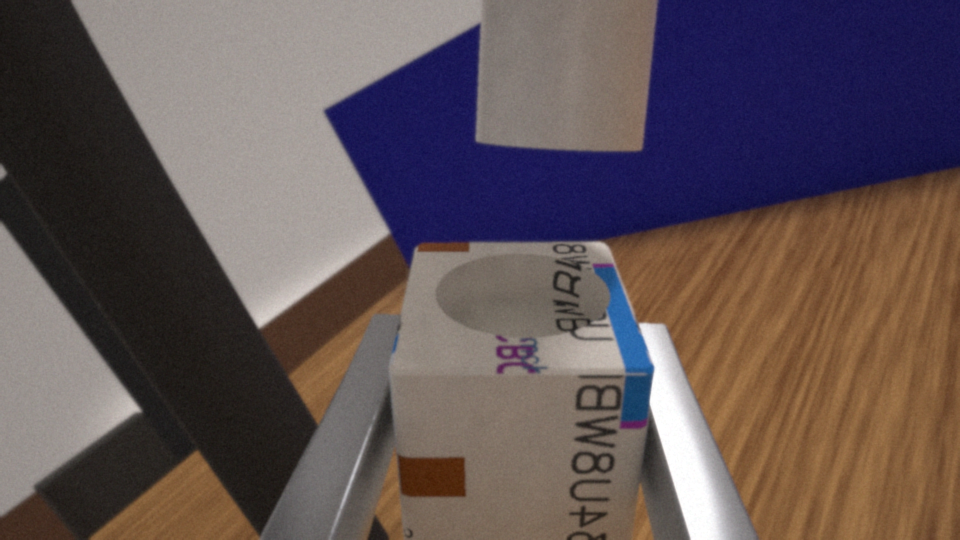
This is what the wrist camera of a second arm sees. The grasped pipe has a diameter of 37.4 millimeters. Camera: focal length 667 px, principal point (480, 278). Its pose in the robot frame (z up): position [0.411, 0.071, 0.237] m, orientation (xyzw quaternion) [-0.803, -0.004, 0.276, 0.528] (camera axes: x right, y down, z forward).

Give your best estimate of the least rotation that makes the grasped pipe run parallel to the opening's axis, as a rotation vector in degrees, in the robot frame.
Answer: [12, 1, -6]

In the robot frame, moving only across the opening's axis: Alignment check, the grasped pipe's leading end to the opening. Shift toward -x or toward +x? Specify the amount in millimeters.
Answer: 1.8 mm -x

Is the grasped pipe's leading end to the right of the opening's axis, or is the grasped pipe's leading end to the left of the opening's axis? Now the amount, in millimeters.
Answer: 6.8 mm right

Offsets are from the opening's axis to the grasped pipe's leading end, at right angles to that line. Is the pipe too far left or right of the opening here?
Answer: right

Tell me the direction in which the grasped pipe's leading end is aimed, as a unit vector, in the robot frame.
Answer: [-0.43, -0.23, -0.87]

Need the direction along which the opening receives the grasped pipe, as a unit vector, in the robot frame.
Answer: [-0.45, 0.00, -0.89]

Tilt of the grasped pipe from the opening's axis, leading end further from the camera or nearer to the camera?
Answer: Nearer

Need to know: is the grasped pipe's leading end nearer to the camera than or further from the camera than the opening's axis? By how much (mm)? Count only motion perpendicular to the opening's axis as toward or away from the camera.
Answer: 22.2 mm further

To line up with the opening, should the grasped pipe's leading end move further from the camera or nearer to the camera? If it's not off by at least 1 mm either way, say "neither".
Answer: Nearer

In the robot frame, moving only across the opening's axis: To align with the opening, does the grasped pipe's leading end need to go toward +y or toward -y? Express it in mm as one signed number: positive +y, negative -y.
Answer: -23.1

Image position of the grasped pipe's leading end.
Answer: (558, 144)

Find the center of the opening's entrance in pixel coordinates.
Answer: (522, 290)

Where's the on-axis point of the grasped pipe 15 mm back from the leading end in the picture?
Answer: (563, 75)

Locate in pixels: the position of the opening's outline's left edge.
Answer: (436, 287)

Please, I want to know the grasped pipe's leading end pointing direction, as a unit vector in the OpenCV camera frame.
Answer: [-0.04, 0.97, 0.25]

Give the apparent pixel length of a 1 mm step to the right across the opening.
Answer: 4.6

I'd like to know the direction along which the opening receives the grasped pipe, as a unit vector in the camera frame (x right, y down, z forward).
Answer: [0.01, 0.89, 0.46]

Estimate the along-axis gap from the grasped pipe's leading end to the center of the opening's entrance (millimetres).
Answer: 26.1

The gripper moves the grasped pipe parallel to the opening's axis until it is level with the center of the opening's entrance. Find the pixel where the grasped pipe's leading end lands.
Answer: (553, 248)

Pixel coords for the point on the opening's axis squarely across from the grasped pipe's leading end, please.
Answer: (524, 175)

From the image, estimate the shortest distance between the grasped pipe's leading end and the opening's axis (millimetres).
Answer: 23.2
